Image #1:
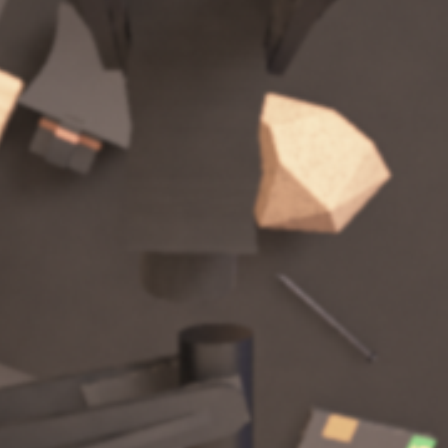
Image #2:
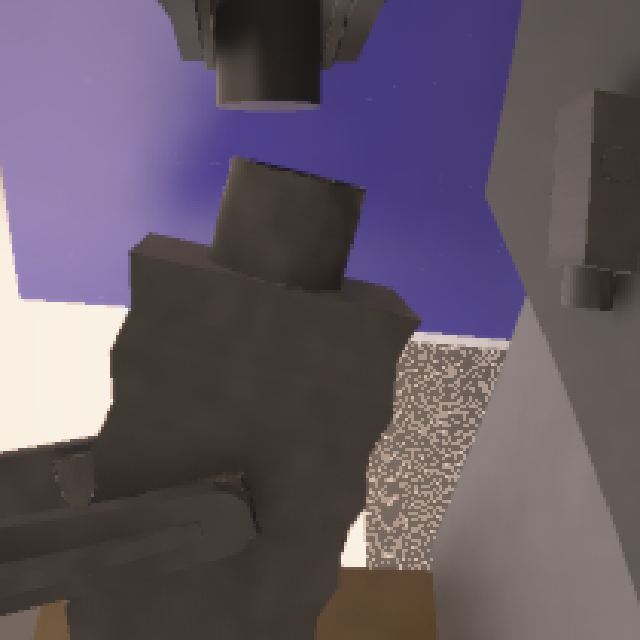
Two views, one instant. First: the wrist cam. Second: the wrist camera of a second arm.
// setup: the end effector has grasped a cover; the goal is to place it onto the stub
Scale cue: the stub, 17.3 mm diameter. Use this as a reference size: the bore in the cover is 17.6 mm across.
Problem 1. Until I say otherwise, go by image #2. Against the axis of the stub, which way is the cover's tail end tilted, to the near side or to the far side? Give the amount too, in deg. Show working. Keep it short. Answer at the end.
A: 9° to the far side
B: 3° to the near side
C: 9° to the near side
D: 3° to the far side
If it were straight, the cover would be seen about 89° from end-on
It's seen about 92° from end-on
Its tail end leans 92 - 89 = 3° to the far side, so its leading end points to the near side
So: D
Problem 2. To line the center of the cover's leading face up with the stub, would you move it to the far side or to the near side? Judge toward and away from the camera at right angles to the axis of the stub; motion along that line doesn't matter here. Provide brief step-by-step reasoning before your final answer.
Image #2: leading end at (299, 172), stub at (269, 106)
Image #1: leading end at (187, 282), stub at (215, 333)
Let g be the gap along the axis, d the offset away from image #2's camera, and s the offset to the right in image #2
s ≈ 4.9 mm
In image #2 it looks 10.5 mm out along the axis: 0.99 g + 0.1 d = 10.5
In image #1 it looks -6.1 mm across the axis (right is positive): 1.0 d - 0.1 s = -6.1
Solving: g = 11.2 mm, d = -5.6 mm
So: far side
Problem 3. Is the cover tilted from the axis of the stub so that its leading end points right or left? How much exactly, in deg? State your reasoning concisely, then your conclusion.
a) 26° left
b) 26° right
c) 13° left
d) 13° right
Leading end at (299, 172)
50 mm back along its center line: (229, 459)
If it were straight, that would be at (295, 473)
The difference has a component of 67.0 px left
At about 5.85 px/mm, that's 67.0 / 5.85 = 11.5 mm
Its tail end leans asin(11.5 / 50) = 13° that way, so its leading end points right
So: d
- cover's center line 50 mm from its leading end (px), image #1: (193, 61)
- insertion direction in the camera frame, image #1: [0.04, 0.96, 0.26]
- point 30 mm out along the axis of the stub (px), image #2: (268, 285)
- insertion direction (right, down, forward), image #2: [0.00, -0.98, -0.22]
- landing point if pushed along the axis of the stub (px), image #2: (299, 102)
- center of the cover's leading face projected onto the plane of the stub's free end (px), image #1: (189, 328)
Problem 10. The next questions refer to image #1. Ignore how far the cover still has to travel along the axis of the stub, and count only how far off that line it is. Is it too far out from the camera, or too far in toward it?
Too far out from the camera, 4.5 mm.
